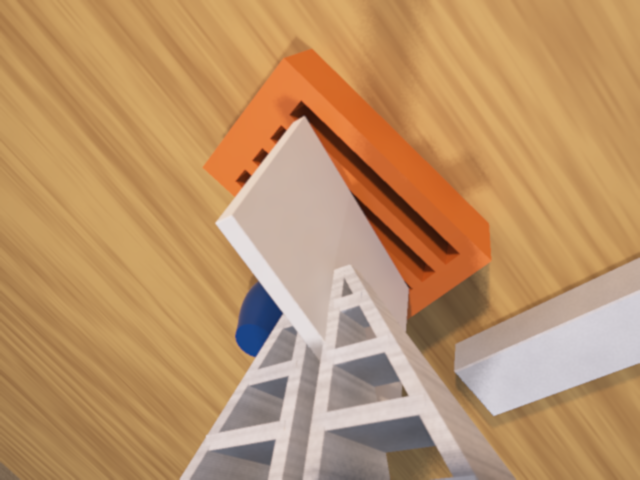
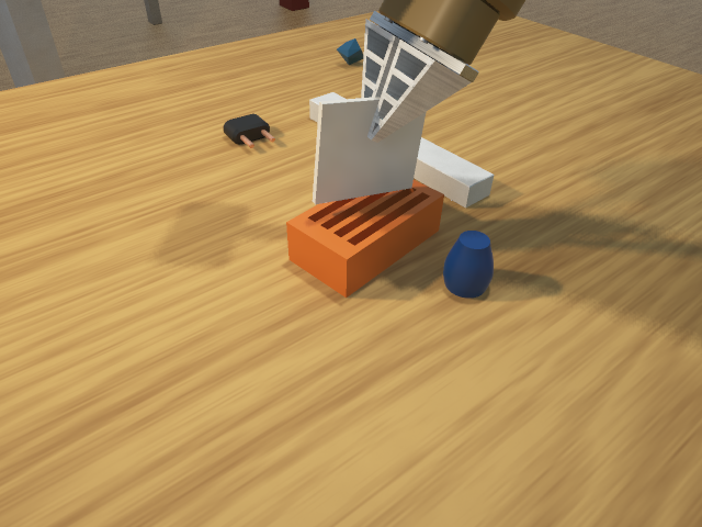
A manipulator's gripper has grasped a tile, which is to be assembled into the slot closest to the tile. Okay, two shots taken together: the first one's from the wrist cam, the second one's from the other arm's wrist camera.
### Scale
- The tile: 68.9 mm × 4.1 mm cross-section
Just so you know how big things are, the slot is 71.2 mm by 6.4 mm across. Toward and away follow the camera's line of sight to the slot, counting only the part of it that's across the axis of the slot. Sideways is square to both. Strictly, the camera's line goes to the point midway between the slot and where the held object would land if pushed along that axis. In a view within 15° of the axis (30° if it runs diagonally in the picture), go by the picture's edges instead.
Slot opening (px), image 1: (354, 206)
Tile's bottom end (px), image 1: (355, 211)
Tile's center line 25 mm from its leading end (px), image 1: (343, 254)
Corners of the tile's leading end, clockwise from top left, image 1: (293, 122), (304, 115), (408, 288), (397, 291)
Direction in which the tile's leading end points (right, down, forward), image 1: [0.19, -0.52, 0.83]
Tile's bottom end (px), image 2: (363, 194)
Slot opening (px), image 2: (364, 203)
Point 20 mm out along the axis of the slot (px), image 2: (365, 175)
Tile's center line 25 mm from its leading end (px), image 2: (368, 157)
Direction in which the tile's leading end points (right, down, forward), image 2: [-0.10, 0.81, 0.58]
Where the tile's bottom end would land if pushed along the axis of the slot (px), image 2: (363, 201)
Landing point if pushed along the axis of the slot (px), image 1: (358, 205)

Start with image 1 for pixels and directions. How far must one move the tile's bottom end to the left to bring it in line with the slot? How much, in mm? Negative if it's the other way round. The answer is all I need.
+1

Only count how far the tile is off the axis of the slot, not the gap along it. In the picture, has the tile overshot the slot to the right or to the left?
It has overshot to the right.

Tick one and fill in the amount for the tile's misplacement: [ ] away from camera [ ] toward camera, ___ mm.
Toward camera, 1 mm

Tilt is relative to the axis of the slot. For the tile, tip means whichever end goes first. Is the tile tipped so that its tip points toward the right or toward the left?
Its tip points toward the left.

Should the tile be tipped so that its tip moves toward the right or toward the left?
Its tip should move toward the right.

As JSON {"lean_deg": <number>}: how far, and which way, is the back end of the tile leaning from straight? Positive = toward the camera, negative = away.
{"lean_deg": -2}

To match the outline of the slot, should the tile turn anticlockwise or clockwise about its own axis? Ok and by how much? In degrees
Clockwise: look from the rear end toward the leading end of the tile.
19° anticlockwise

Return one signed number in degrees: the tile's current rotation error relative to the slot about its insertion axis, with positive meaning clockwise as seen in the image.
19
